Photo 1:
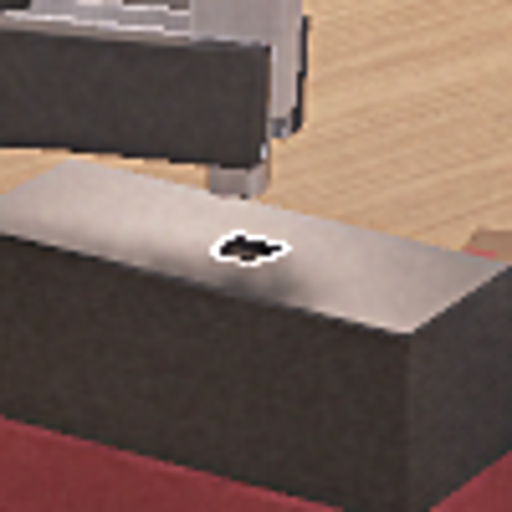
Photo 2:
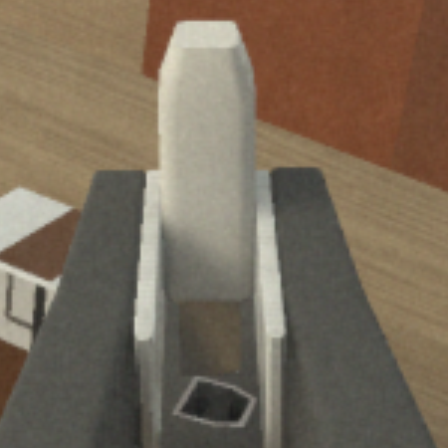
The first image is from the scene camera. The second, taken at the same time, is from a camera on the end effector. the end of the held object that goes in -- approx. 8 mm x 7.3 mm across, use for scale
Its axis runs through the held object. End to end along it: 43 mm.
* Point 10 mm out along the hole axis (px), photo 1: [247, 184]
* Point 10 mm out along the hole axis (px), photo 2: [227, 338]
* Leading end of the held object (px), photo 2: [210, 360]

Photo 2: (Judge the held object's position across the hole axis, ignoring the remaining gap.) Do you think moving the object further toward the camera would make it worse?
Yes

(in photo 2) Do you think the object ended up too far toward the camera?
Yes
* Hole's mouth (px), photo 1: [247, 249]

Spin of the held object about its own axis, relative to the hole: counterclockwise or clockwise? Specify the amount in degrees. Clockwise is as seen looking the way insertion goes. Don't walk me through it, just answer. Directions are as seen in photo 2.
Counterclockwise, 18°

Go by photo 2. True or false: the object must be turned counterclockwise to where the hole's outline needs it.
False

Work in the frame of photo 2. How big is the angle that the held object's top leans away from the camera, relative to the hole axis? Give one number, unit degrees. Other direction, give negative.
0
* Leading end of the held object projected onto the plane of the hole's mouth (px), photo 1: [235, 243]
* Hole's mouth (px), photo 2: [217, 403]

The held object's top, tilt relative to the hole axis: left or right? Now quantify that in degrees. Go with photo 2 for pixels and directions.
Left, 8°

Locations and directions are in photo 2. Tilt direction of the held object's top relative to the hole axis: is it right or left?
Left
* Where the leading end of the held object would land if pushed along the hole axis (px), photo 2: [202, 412]
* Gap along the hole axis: 8 mm
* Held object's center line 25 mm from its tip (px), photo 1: [244, 18]
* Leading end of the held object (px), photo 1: [235, 191]

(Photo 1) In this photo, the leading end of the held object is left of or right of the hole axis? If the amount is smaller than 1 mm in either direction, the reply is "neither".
Left

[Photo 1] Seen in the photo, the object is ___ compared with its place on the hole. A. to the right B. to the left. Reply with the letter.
B

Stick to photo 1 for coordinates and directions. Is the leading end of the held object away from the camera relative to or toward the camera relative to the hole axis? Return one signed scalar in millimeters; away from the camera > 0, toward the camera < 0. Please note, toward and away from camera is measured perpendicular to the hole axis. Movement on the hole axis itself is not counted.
2

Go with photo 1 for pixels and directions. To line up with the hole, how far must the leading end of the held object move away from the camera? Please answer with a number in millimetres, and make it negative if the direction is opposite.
-2
